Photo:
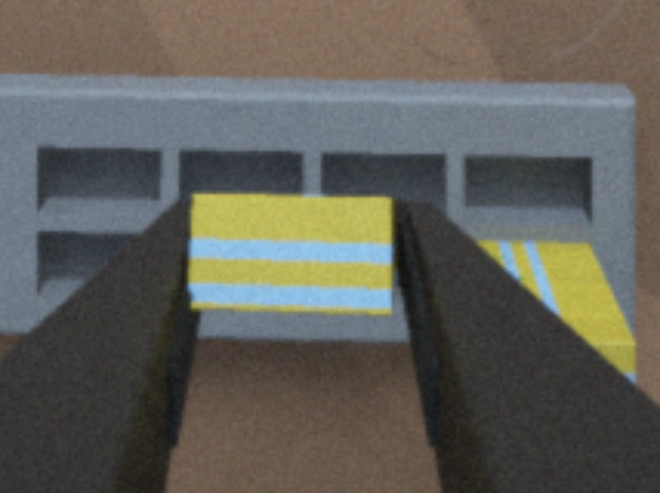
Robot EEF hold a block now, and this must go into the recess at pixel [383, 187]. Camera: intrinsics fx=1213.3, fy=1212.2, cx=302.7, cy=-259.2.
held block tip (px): (319, 239)
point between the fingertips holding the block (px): (303, 231)
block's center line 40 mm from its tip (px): (292, 252)
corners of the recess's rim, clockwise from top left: (320, 152), (446, 154), (446, 222), (320, 220)
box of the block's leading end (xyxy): [241, 194, 397, 287]
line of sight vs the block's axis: 5°
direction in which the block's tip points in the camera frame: [0.09, 0.35, 0.93]
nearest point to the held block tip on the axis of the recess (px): (391, 306)
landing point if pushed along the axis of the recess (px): (327, 134)
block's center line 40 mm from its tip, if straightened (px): (309, 389)

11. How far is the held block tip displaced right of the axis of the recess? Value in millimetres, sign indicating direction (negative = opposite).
-10.1

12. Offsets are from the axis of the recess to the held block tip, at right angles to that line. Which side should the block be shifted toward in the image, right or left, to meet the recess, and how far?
Right, 10.1 mm

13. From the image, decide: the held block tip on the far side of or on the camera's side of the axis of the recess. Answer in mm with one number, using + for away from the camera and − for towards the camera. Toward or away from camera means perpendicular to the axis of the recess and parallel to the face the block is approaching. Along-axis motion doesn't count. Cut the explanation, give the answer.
-9.4

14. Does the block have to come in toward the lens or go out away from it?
out

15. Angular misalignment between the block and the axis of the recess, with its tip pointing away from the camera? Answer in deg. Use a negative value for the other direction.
20

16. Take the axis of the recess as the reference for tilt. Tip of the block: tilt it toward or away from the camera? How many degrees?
Toward, 20°

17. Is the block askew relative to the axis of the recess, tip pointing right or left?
right
